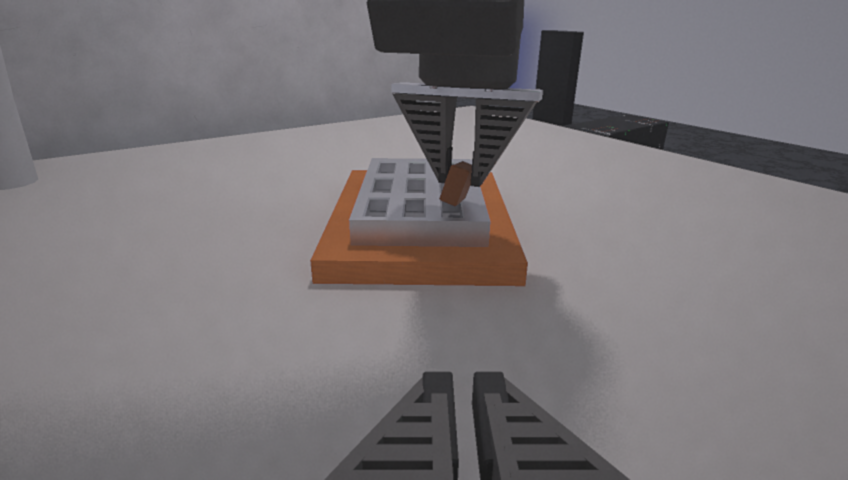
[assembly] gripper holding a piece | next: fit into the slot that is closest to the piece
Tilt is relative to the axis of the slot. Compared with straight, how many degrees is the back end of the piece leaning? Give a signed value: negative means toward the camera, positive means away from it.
+7°

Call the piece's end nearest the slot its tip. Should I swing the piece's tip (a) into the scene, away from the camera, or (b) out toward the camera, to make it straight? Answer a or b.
a

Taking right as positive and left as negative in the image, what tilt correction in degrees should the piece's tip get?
19°
